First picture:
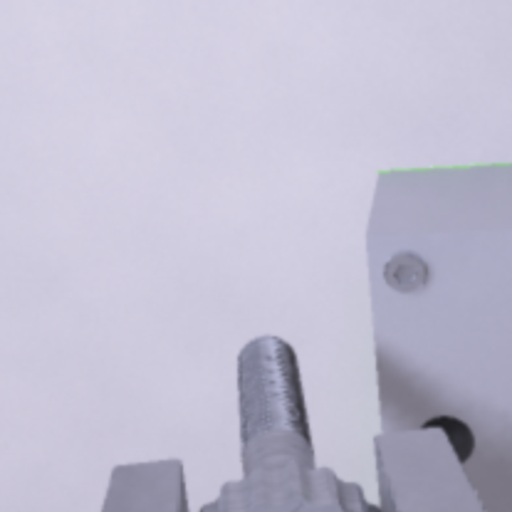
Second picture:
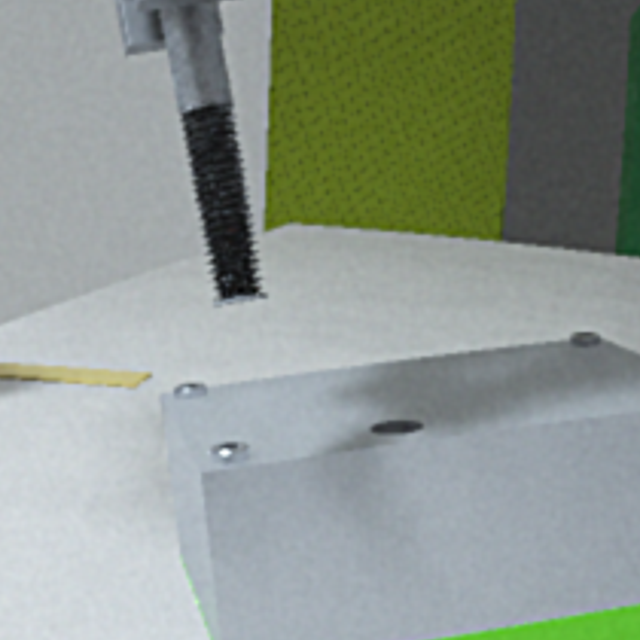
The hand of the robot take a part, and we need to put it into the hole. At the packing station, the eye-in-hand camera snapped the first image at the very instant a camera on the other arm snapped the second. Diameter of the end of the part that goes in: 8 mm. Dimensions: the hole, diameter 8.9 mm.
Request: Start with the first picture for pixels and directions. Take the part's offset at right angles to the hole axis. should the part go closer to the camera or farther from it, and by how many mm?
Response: farther from the camera, 21.2 mm
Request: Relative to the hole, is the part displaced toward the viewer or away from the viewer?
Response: Toward the viewer
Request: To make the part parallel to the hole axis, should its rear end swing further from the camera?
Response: yes
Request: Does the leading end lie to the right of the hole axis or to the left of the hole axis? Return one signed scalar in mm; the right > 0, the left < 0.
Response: -26.1
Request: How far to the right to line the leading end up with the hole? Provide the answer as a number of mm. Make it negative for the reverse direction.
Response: 26.1
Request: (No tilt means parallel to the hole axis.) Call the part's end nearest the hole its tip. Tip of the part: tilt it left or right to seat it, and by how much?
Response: Right by 10°
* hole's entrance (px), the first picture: (445, 442)
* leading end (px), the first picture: (266, 362)
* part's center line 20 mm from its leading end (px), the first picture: (274, 430)
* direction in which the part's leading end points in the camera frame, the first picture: [-0.03, -0.29, 0.96]
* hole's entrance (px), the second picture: (396, 427)
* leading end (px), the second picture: (240, 302)
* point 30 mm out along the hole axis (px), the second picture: (380, 243)
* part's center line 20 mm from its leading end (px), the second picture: (215, 161)
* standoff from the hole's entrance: 26.9 mm
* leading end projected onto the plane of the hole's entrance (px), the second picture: (261, 486)
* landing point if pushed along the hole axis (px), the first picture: (292, 287)
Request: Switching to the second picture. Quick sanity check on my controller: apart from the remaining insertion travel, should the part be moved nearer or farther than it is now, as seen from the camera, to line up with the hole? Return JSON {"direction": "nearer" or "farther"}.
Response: {"direction": "farther"}
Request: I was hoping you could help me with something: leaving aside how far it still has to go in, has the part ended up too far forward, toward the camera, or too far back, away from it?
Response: forward
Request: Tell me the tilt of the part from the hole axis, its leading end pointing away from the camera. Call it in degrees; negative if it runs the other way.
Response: -10
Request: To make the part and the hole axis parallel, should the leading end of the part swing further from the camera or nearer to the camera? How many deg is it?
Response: 10 degrees further
